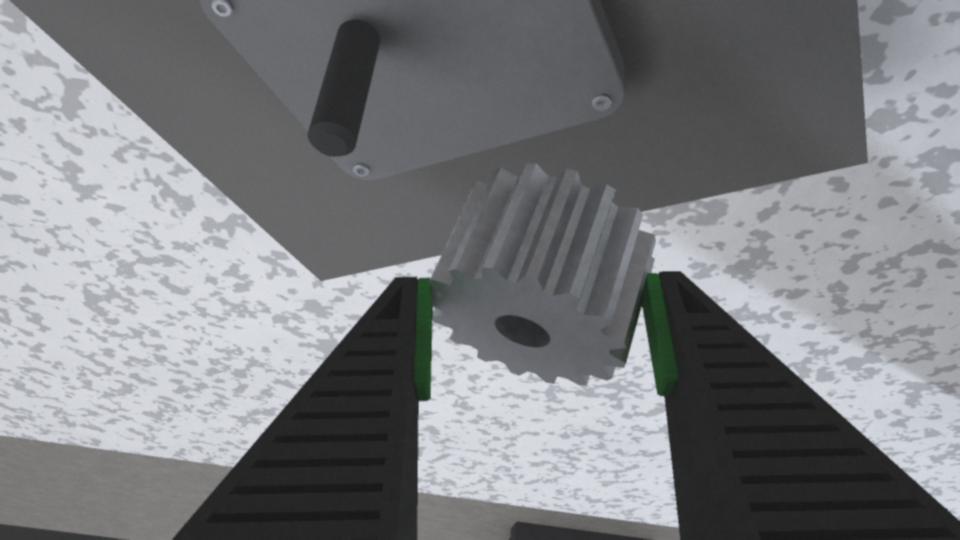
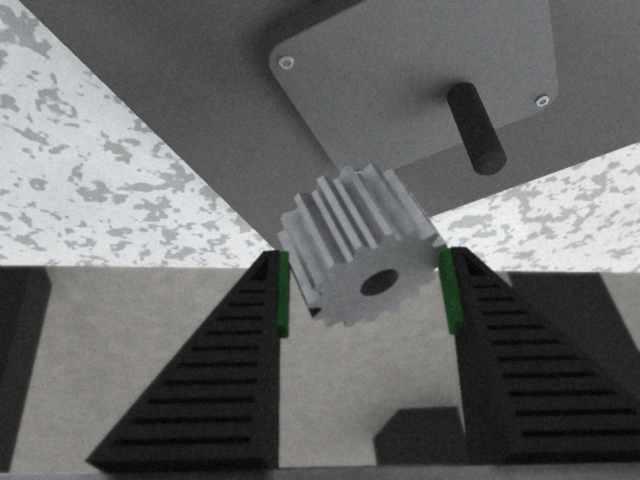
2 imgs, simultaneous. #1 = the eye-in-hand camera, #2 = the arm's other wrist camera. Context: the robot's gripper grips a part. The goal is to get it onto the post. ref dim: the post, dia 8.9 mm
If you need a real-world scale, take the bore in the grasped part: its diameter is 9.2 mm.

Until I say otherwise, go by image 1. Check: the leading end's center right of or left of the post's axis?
right
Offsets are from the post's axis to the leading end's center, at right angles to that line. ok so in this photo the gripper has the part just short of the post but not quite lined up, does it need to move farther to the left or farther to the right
farther to the left
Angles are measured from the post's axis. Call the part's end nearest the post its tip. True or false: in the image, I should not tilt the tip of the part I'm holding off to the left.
False
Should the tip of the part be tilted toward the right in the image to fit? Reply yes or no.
no
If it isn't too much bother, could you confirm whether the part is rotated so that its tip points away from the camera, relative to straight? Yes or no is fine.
No
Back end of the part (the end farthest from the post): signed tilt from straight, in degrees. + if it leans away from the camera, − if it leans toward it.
4°
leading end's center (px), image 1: (558, 232)
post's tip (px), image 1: (330, 145)
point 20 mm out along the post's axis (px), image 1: (307, 232)
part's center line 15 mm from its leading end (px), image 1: (532, 303)
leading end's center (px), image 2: (343, 217)
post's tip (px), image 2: (491, 167)
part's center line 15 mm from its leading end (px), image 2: (369, 264)
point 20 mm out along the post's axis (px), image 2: (516, 226)
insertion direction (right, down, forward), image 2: [-0.11, -0.80, 0.59]
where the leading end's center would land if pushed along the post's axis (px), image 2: (335, 173)
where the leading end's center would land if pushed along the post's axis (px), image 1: (560, 168)
